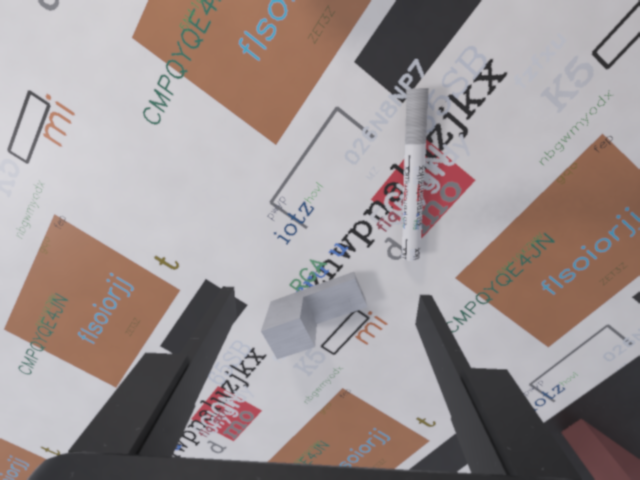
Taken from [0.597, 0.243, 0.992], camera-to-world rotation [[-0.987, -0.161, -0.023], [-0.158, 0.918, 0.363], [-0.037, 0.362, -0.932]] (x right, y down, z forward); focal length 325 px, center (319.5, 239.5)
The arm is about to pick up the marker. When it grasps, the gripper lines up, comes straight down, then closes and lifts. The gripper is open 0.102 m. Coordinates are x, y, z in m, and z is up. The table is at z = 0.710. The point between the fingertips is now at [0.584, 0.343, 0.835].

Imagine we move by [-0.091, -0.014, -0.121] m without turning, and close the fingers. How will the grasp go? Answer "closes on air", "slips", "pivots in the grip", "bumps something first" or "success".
success

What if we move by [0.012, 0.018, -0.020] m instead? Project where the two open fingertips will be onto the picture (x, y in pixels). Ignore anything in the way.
[223, 305] and [383, 312]

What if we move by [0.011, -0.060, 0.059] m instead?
[164, 237] and [475, 249]
